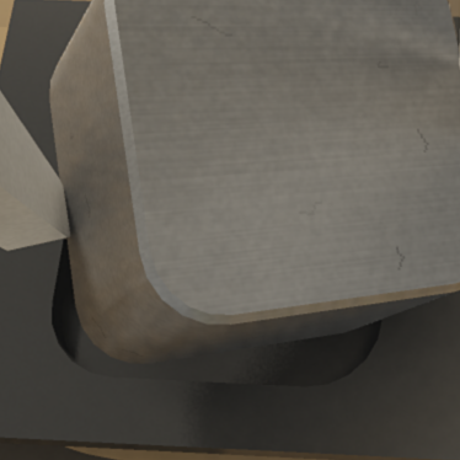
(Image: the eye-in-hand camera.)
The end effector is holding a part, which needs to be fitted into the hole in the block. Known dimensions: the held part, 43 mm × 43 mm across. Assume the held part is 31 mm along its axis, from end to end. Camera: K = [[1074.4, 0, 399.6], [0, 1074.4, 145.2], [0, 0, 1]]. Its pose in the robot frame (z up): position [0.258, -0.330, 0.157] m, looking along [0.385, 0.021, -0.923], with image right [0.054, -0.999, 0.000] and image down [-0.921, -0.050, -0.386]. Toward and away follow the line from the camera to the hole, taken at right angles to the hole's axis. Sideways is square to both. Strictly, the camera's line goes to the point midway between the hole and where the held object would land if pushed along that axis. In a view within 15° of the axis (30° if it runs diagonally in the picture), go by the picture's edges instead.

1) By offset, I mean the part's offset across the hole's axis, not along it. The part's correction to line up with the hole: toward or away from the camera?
Away
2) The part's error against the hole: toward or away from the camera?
Toward
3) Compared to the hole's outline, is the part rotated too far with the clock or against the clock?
against
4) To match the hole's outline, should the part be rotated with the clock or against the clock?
with
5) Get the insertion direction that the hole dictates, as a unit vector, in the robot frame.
[0.00, 0.00, -1.00]
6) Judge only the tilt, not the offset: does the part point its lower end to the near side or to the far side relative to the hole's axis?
far side
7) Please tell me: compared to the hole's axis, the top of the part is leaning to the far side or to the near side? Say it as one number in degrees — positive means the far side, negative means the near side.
-15
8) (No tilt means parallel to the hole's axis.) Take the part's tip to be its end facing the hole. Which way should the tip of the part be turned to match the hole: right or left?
Right
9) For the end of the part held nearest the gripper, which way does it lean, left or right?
right
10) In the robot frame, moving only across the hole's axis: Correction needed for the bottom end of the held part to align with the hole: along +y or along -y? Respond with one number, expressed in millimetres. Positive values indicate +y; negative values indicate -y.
1.7
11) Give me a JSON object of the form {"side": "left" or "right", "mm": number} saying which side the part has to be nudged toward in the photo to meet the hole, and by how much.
{"side": "left", "mm": 1.3}
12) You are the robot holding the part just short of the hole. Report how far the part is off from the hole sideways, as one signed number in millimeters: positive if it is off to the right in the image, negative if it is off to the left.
+1.3 mm
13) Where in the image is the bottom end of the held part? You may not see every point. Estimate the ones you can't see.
(223, 189)
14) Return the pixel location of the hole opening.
(227, 220)
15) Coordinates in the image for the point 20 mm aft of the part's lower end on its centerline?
(278, 144)
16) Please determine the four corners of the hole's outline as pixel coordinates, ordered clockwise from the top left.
(93, 69), (395, 83), (378, 390), (39, 373)
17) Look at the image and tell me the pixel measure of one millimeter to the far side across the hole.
6.4
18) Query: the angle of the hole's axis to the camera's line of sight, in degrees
21
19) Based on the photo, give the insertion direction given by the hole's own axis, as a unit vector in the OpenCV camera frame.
[0.00, 0.39, 0.92]
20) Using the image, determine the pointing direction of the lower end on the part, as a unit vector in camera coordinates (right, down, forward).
[-0.46, 0.30, 0.83]
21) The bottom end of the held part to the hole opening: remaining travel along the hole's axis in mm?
14.1 mm
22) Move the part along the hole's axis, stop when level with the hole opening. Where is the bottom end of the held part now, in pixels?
(238, 222)
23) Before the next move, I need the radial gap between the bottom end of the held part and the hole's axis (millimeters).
1.7
